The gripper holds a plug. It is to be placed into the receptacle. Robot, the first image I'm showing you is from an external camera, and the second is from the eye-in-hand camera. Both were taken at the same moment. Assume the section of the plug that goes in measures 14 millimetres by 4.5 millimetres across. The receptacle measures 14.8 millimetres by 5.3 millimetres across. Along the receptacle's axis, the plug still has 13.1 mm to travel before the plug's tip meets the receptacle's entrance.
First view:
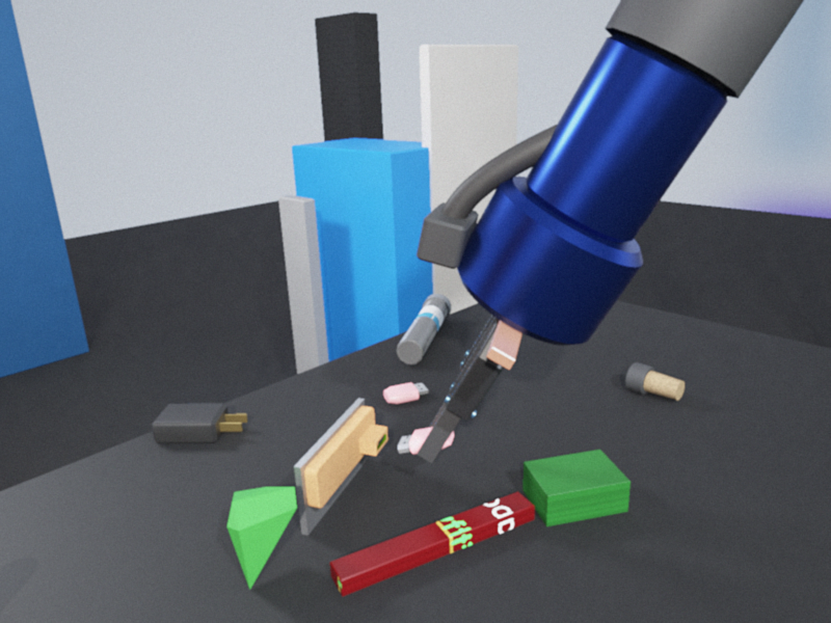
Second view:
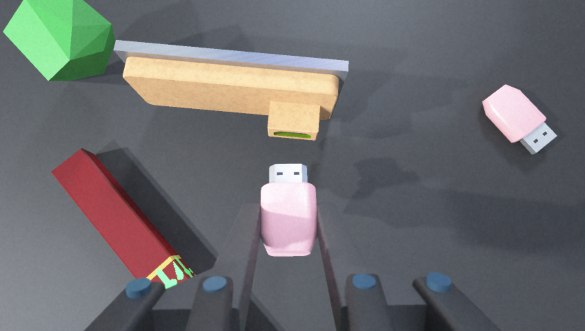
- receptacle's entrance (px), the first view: (381, 441)
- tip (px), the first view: (400, 444)
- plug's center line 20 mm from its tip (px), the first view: (430, 439)
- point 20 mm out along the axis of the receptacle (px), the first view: (411, 446)
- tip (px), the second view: (288, 166)
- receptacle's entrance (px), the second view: (292, 134)
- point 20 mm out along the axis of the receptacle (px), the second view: (287, 185)
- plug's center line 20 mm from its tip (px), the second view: (288, 216)
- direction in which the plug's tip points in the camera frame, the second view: [-0.02, -0.86, 0.51]
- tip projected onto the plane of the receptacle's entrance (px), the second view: (291, 134)
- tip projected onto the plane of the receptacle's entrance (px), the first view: (381, 440)
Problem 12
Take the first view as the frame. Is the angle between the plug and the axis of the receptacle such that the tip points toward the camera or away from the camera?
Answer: away
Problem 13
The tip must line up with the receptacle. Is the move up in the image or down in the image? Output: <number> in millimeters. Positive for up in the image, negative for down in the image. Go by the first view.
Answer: -0.1
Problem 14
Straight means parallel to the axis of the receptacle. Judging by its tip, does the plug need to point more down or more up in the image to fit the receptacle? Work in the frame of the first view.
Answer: up
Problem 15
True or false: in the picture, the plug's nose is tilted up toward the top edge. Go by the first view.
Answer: False
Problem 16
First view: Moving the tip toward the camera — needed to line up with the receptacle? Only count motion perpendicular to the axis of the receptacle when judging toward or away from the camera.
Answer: no
